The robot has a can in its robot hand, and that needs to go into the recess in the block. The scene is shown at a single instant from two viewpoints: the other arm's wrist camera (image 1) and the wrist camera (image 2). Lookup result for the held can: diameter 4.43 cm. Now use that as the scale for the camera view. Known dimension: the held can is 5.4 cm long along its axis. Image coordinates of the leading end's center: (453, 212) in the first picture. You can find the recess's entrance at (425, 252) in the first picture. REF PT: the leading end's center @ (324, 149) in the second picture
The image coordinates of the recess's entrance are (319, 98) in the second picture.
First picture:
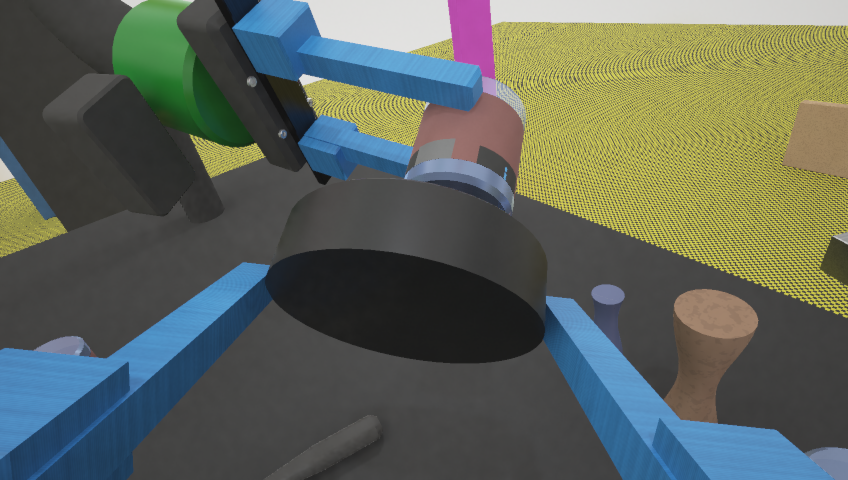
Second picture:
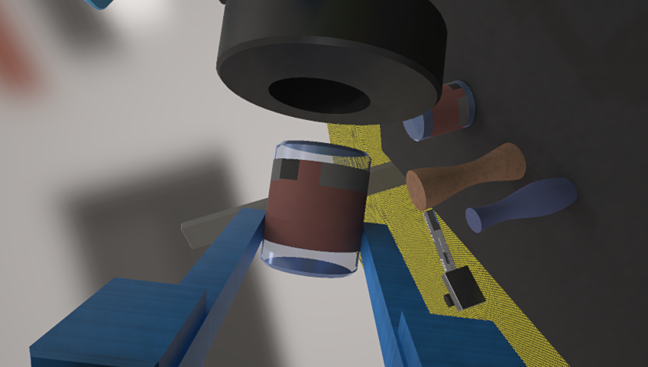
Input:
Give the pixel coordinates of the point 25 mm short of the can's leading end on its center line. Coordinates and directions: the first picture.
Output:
(464, 162)
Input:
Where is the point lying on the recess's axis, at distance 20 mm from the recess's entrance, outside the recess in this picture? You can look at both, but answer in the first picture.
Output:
(434, 207)
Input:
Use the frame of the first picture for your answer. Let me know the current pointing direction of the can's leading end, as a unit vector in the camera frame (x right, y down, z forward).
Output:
[-0.21, 0.85, -0.47]
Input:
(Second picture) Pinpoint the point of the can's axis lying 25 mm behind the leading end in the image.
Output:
(316, 203)
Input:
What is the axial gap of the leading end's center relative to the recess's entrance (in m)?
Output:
0.021
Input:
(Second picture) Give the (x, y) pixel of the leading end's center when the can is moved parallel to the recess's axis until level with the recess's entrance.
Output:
(329, 104)
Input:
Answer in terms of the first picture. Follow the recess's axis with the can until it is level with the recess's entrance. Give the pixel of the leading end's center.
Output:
(445, 260)
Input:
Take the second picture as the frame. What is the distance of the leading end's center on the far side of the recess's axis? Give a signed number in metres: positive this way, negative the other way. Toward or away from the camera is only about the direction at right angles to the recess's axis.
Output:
+0.007
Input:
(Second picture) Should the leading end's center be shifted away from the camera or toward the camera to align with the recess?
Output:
Toward
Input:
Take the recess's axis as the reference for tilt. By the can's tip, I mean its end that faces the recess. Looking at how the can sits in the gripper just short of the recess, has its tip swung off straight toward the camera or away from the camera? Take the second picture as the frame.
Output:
Its tip has swung 3° toward the camera.
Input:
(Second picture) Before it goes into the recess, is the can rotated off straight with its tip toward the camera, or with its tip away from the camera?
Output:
It's rotated with its tip toward the camera.
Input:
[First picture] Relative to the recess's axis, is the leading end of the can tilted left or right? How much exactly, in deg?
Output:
2° left
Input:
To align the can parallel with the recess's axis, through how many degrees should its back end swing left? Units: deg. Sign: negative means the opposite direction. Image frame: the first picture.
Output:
+2
